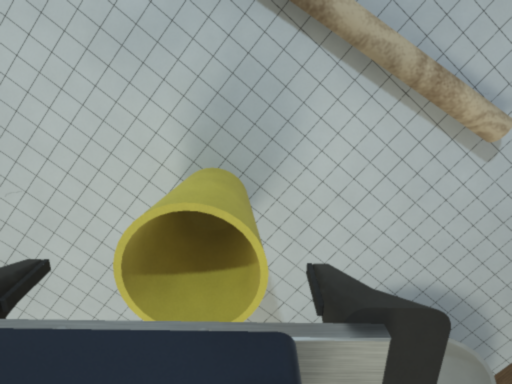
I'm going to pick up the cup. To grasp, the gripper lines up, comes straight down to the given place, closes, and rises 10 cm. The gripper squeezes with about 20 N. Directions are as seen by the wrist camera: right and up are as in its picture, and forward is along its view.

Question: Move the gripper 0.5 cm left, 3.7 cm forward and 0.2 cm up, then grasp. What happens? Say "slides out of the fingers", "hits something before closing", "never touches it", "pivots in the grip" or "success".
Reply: success

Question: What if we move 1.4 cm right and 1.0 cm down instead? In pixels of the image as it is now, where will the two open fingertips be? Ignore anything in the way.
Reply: (86, 290) and (341, 294)

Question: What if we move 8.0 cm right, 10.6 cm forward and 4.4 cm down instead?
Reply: (257, 295) and (398, 297)
